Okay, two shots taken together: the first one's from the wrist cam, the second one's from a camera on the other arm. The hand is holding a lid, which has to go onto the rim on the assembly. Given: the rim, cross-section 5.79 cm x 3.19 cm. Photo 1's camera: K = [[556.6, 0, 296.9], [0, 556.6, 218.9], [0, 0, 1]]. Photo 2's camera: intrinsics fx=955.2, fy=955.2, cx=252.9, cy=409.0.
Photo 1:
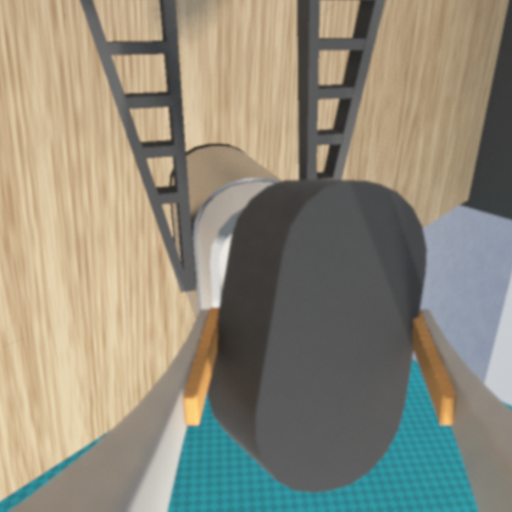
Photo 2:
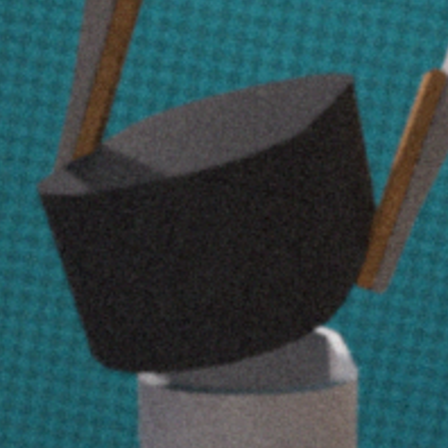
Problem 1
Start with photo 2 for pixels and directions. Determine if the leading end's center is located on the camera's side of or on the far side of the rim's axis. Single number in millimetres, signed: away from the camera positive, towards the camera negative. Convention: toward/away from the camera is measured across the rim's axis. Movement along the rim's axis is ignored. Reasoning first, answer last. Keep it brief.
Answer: Photo 2: leading end at [246, 281], rim at [247, 352]
Photo 1: leading end at [289, 311], rim at [275, 308]
Let g be the gap along the axis, d the offset away from photo 2's camera, and s the offset to the right in photo 2
s ≈ -0.1 mm
In photo 2 it looks 10.6 mm out along the axis: 0.98 g + 0.19 d = 10.6
In photo 1 it looks 2.5 mm out along the axis: 0.51 g + 0.76 d - 0.41 s = 2.5
Solving: g = 11.7 mm, d = -4.6 mm
Answer: -4.6
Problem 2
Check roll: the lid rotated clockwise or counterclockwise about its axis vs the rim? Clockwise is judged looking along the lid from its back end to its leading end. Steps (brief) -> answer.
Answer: Across its leading end, its midline runs from [138, 296] to [364, 266]
Matched to the rim, that would run from [130, 309] to [364, 254]
So it's rolled about 18° clockwise
Answer: clockwise
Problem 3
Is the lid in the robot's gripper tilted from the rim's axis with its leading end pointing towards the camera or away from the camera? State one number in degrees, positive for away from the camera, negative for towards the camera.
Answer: 11
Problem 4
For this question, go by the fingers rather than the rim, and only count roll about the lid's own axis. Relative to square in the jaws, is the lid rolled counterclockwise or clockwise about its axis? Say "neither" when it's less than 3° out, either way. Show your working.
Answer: Across its leading end, its midline runs from [138, 296] to [364, 266]
Square in the fingers, that would run from [132, 304] to [365, 258]
So it's rolled about 11° clockwise
Answer: clockwise
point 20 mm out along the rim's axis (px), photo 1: [300, 345]
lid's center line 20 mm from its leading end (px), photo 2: [214, 151]
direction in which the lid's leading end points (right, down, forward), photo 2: [0.23, 0.88, 0.42]
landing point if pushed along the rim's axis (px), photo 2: [246, 357]
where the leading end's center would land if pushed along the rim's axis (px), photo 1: [275, 291]
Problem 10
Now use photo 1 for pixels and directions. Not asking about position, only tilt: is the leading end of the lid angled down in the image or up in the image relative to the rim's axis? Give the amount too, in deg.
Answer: down, 11°
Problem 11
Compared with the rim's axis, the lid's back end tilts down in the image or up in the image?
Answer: up
